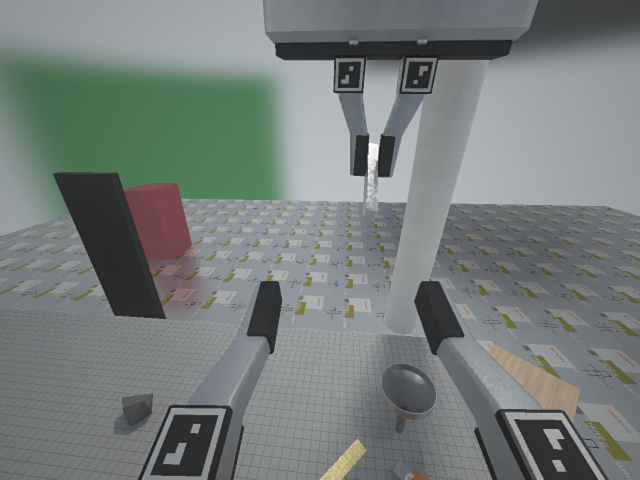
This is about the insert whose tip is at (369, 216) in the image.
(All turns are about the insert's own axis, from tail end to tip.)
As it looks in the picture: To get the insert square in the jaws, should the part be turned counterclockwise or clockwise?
counterclockwise

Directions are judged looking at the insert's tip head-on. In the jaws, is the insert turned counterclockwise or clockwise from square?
clockwise

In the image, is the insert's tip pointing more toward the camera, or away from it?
toward
